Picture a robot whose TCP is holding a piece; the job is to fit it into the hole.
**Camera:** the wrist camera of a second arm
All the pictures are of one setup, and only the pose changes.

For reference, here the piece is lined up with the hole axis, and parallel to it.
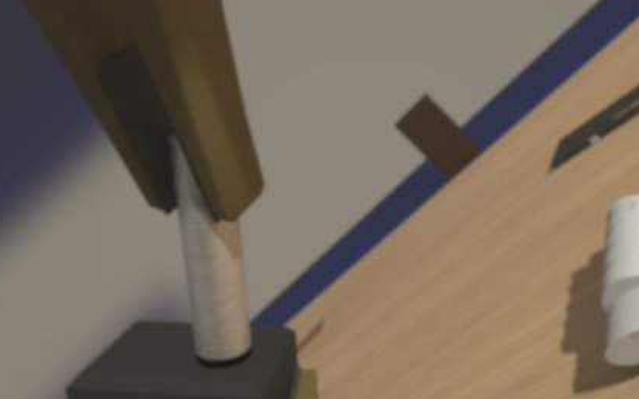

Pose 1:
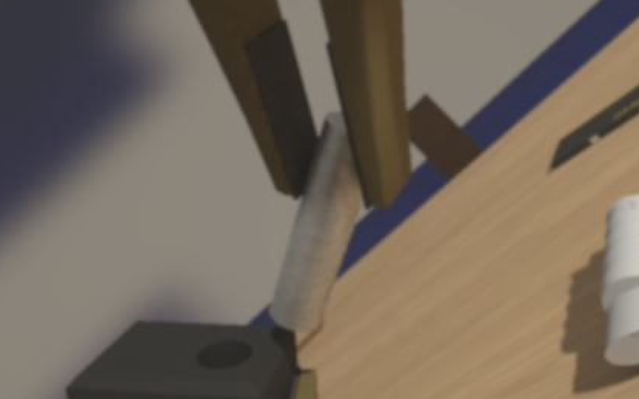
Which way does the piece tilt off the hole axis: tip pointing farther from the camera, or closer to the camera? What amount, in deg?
farther, 14 degrees
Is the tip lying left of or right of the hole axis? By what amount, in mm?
right, 12.2 mm
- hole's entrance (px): (224,354)
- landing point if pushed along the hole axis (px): (297,342)
